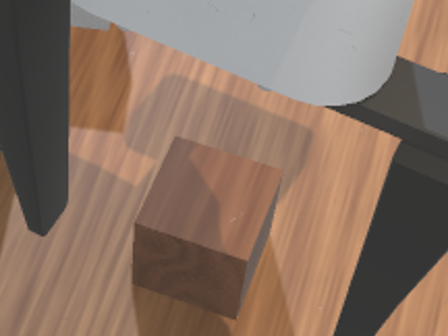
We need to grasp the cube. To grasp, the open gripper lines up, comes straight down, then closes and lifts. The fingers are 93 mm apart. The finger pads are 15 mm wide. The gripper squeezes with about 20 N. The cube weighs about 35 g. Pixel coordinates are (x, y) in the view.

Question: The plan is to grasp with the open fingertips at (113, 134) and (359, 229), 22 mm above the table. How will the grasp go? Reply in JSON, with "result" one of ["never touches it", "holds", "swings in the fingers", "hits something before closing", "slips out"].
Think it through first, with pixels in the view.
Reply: Way in: clear.
The fingers overlap it by 17 mm from their tips.
Width at the pads: 38 mm
Once gripped, the pads press on it head-on.
Weight: about 35 g
Center of mass: (205, 228), 18 mm horizontally from the middle of where it's gripped
The pads can hold that.
Answer: {"result": "holds"}
